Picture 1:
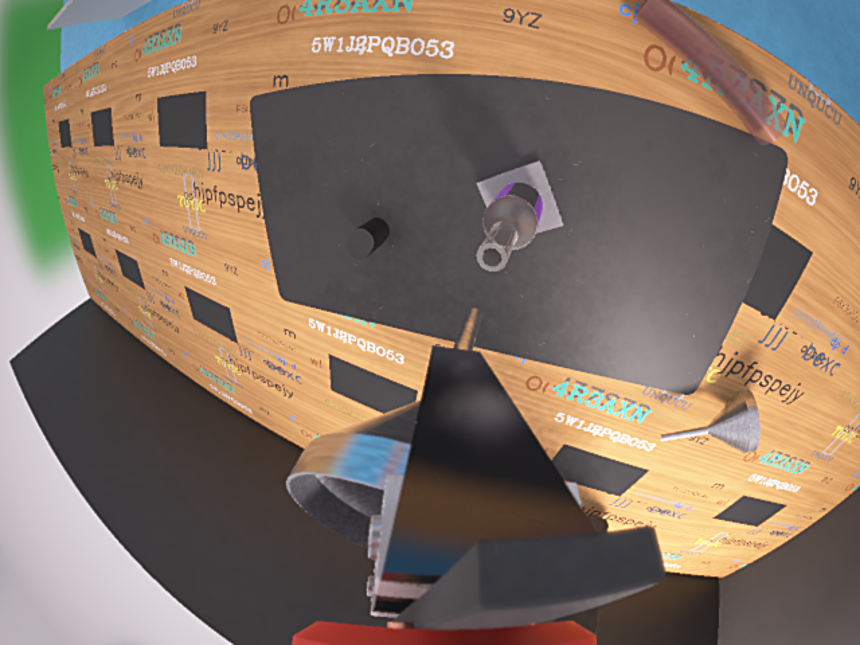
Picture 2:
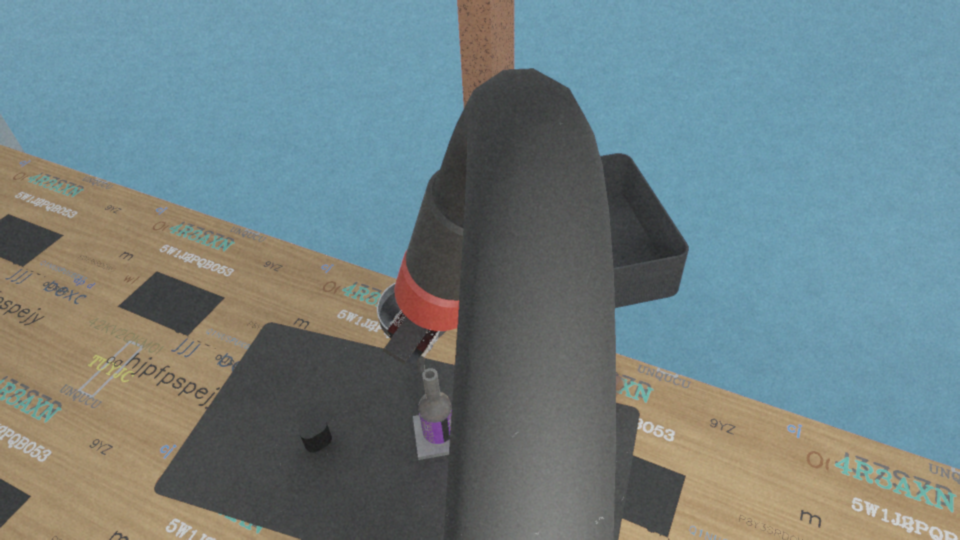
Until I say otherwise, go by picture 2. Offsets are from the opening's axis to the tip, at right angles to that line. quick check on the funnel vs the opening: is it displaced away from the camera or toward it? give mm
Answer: toward the camera, 12.4 mm

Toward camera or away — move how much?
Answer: 12.4 mm away from the camera.

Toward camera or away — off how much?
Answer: 12.4 mm toward the camera.

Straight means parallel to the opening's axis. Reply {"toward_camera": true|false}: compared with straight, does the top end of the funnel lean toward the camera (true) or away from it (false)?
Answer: {"toward_camera": true}

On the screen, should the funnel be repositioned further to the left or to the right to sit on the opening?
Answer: It should be repositioned further to the right.

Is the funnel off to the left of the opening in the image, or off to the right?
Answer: It's off to the left.

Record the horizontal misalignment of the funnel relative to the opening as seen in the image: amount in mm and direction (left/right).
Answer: 6.7 mm left
